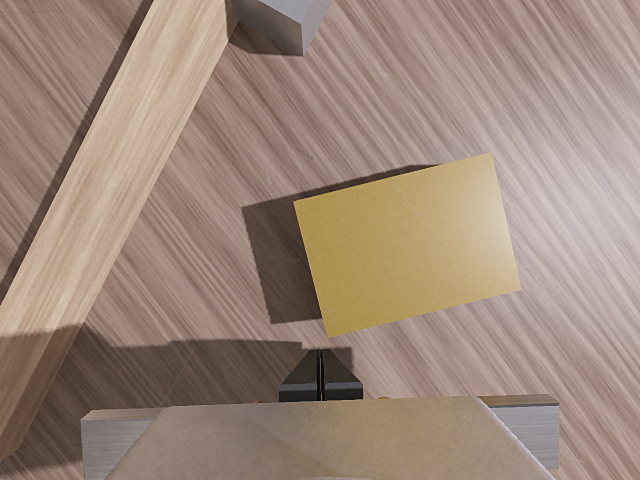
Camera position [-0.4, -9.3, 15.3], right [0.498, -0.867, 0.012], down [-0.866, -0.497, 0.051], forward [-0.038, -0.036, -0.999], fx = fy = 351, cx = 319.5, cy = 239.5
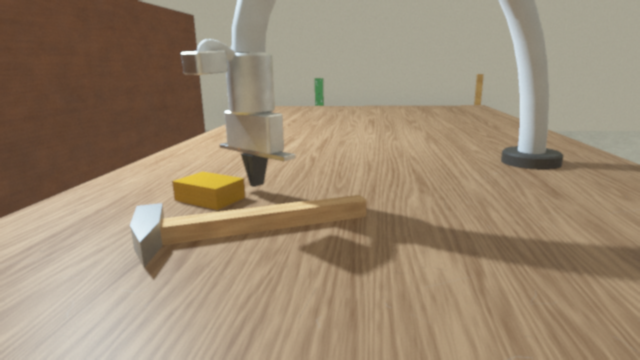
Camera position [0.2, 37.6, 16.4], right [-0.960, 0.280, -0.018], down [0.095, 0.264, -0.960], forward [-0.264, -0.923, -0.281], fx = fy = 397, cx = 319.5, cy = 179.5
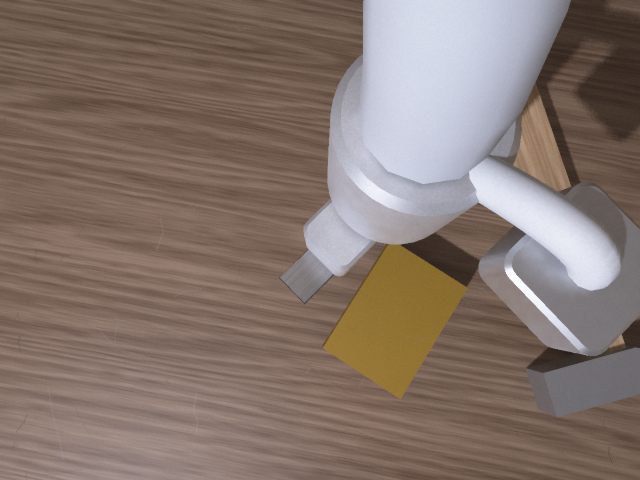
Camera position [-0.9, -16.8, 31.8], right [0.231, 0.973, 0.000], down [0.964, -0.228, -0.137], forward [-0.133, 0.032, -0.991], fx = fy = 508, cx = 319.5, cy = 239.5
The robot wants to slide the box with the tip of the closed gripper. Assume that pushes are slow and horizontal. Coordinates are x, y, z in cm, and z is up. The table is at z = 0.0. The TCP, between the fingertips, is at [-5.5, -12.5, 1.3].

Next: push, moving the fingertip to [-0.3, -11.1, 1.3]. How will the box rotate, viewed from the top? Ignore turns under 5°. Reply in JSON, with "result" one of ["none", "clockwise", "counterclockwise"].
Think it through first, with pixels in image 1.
The push goes from [320, 369] to [355, 241].
In image 1, it goes mostly up.
The center of mass is at [400, 243].
The push's line passes left of the center of mass.
Pushing up, left of the center of mass, turns it clockwise.
Answer: {"result": "clockwise"}
